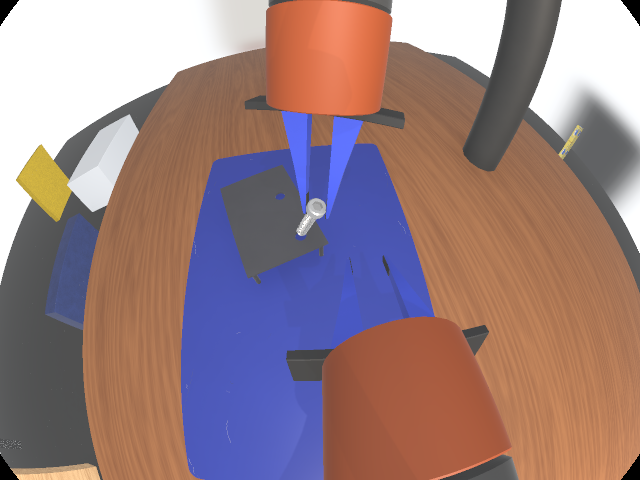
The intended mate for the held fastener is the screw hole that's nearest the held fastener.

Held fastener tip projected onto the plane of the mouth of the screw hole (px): [302, 235]
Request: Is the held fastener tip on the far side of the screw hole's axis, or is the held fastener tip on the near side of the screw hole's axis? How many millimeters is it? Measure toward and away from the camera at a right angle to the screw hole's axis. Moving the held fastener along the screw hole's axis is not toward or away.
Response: Near side, 1 mm
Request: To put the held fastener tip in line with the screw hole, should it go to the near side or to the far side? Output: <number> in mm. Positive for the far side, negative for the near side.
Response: +1
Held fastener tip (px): [301, 231]
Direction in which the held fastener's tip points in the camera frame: [-0.33, 0.37, 0.87]
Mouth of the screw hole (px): [300, 235]
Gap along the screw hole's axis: 8 mm
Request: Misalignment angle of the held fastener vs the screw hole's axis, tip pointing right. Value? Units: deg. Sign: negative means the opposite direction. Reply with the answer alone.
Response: -19
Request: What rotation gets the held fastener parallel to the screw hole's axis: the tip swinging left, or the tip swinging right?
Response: Right
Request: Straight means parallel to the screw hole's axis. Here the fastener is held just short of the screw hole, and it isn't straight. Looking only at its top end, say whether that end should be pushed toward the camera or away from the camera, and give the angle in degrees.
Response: Away from the camera, 11°
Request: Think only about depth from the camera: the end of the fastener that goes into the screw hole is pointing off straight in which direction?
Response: Away from the camera
